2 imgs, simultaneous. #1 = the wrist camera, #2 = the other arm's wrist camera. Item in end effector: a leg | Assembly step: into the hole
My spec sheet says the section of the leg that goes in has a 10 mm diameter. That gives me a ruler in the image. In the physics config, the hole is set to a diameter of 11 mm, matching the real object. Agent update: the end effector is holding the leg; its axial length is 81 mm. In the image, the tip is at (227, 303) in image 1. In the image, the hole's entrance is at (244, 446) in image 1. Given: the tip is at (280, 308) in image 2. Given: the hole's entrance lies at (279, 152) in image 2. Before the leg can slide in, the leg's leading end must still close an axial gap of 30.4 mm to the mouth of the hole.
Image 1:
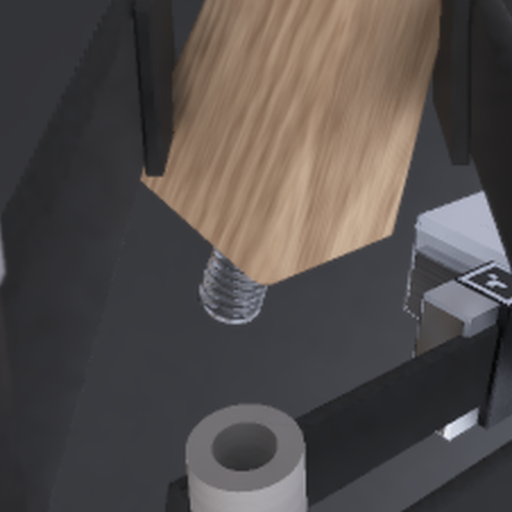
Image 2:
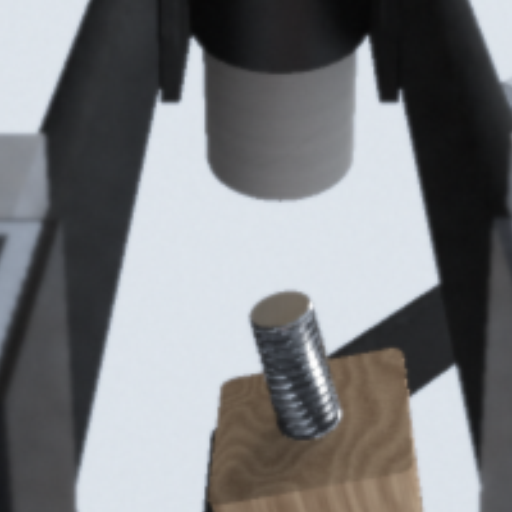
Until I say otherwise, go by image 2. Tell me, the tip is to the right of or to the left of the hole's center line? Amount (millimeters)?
0.0 mm

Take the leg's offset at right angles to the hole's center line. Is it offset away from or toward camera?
Away

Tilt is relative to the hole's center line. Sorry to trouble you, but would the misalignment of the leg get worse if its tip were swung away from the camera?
Yes

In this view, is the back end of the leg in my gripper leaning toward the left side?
No

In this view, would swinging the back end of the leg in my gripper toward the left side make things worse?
No

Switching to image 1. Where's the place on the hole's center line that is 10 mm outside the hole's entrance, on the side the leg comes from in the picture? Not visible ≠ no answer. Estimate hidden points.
(241, 400)

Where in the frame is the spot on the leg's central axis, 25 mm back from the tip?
(273, 171)

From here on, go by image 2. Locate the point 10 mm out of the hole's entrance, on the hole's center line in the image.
(280, 208)

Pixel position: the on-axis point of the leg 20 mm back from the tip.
(310, 422)

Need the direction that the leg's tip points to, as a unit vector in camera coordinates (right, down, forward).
[-0.23, -0.93, -0.29]

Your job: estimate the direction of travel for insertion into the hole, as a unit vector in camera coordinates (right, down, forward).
[0.00, -0.86, -0.51]

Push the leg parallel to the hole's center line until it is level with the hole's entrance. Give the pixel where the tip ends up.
(280, 145)

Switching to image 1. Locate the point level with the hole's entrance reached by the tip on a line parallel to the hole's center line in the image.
(238, 451)
